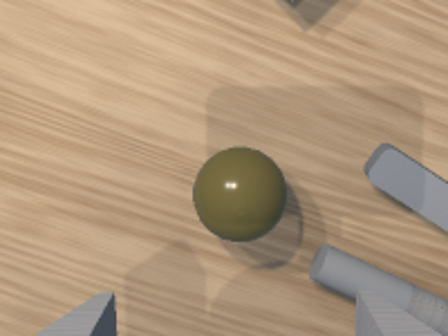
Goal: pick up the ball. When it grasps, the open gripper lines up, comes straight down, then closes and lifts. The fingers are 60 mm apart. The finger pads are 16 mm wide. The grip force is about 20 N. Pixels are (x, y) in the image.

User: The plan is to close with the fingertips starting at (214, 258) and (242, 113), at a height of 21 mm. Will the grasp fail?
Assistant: No
